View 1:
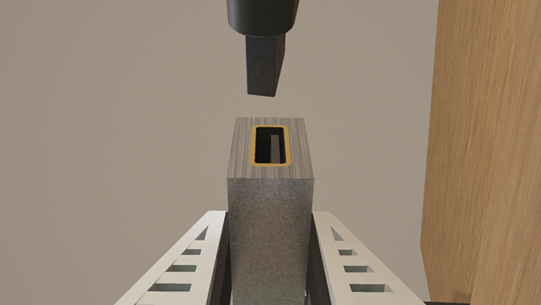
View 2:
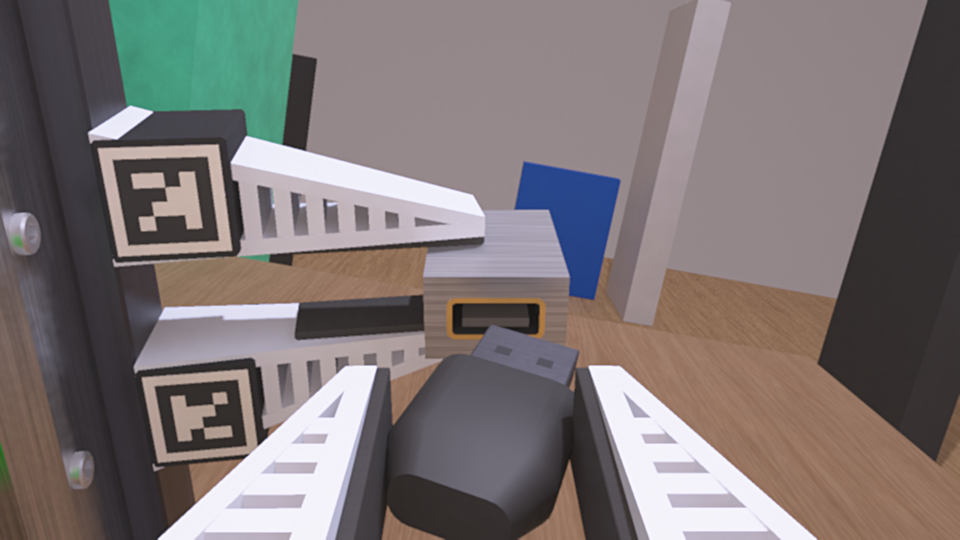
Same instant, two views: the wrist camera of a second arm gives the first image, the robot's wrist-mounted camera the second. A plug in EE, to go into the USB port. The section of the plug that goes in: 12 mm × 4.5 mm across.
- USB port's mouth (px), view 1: (270, 144)
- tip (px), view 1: (266, 73)
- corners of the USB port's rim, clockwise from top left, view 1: (256, 127), (283, 127), (286, 163), (254, 163)
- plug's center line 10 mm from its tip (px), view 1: (267, 18)
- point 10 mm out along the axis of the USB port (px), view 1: (271, 88)
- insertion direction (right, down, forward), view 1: [-0.01, 0.86, 0.51]
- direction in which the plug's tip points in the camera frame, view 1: [-0.01, 0.67, 0.75]
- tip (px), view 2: (531, 351)
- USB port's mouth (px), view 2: (495, 319)
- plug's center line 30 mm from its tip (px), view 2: (456, 496)
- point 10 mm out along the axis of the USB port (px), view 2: (497, 352)
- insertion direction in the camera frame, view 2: [-0.01, -0.38, 0.93]
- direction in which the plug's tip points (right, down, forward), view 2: [0.30, -0.35, 0.89]
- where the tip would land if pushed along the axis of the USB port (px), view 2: (526, 314)
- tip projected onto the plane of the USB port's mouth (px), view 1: (266, 132)
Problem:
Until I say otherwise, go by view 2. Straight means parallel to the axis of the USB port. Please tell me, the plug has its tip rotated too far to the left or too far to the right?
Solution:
Too far to the right.
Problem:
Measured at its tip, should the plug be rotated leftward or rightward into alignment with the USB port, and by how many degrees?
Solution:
Leftward, 17°
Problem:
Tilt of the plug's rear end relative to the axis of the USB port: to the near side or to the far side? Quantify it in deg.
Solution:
near side, 2°
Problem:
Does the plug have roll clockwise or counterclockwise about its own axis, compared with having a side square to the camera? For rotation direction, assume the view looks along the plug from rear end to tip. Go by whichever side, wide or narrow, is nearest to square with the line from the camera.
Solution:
counterclockwise
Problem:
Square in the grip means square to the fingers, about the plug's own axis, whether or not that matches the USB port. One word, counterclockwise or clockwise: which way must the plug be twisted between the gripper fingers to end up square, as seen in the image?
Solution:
counterclockwise
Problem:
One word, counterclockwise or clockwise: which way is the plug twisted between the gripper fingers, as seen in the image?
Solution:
clockwise
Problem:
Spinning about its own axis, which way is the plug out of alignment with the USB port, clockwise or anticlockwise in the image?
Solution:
It's out clockwise.
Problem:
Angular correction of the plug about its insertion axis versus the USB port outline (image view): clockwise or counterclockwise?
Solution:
counterclockwise
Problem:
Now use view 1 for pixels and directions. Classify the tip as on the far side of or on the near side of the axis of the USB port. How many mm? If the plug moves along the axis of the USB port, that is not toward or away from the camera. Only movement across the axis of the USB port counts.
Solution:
far side, 4.3 mm
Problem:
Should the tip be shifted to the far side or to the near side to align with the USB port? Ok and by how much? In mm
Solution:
near side, 4.3 mm
